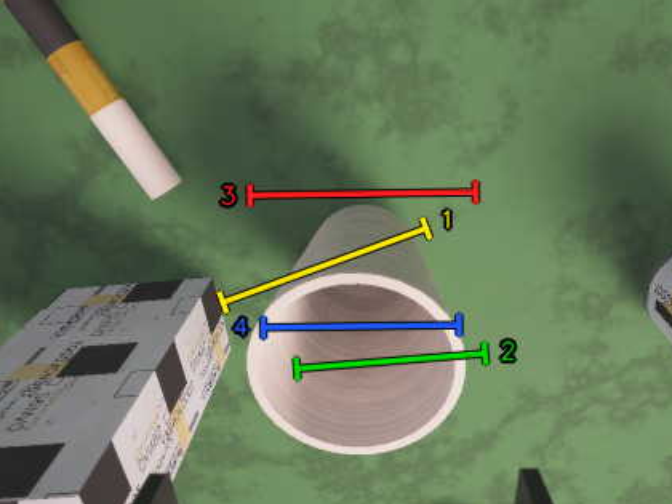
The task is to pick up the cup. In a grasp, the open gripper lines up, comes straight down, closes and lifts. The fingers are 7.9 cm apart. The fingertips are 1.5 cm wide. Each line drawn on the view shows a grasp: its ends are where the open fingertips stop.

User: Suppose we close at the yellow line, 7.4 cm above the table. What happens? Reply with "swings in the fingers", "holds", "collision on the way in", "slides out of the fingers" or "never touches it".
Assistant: slides out of the fingers
